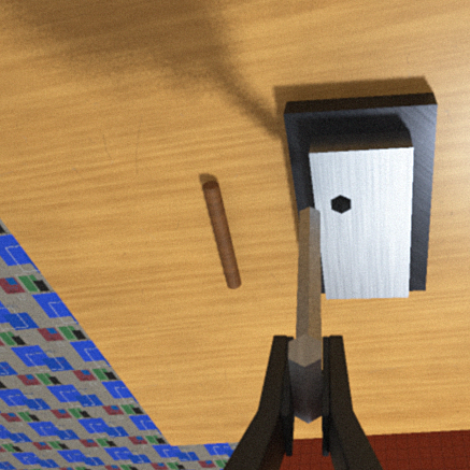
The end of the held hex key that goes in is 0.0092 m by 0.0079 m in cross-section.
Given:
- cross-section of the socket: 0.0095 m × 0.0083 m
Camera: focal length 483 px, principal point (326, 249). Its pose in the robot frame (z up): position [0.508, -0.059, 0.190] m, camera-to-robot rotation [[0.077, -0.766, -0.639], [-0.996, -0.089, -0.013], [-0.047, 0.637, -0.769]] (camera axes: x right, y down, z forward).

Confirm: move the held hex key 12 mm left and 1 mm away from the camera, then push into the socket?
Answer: Not yet. That move goes the wrong way. Swing the held hex key's rear end 4° left and 7° towards the camera, pivoting on its leading end. Turn it 5° counterclockwise, as seen from its rear end. Move the held hex key 12 mm right and 1 mm away from the camera. Then slide it straight in.

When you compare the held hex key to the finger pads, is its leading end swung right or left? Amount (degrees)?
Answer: Left, 1°

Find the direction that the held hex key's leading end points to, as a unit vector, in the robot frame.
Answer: [0.12, 0.07, -0.99]

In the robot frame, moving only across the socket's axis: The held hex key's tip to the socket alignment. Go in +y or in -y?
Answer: -y

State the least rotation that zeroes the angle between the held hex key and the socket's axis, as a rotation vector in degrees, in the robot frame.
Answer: [-4, 7, 0]

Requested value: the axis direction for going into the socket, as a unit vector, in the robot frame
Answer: [0.00, 0.00, -1.00]

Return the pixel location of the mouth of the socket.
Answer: (341, 204)

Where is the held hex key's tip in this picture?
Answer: (310, 214)

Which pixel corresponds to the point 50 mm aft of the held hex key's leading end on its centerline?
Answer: (308, 320)

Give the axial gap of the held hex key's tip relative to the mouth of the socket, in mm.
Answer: 10 mm

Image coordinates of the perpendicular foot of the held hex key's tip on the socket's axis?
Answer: (340, 218)

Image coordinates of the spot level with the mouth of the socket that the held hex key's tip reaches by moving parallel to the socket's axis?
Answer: (311, 200)

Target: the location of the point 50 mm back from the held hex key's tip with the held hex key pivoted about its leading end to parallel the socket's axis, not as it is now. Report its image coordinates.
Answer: (298, 307)
